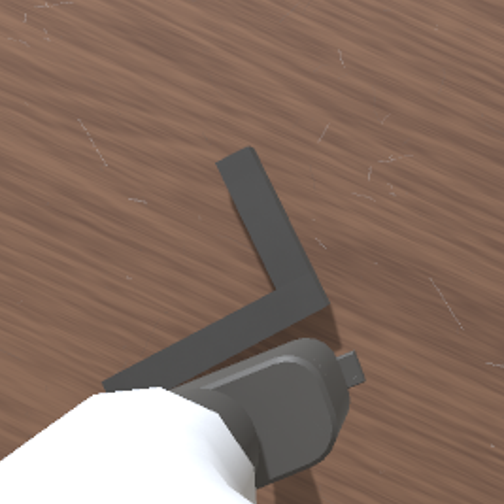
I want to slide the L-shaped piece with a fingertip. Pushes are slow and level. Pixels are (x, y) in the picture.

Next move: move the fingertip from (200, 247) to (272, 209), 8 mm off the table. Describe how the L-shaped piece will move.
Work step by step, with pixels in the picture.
In the picture, it goes mostly right.
The center of mass is at (236, 293).
The push's line passes above the center of mass.
Pushing right, above the center of mass, turns it clockwise.
Answer: It slides, and turns clockwise by about 10° (seen from above).
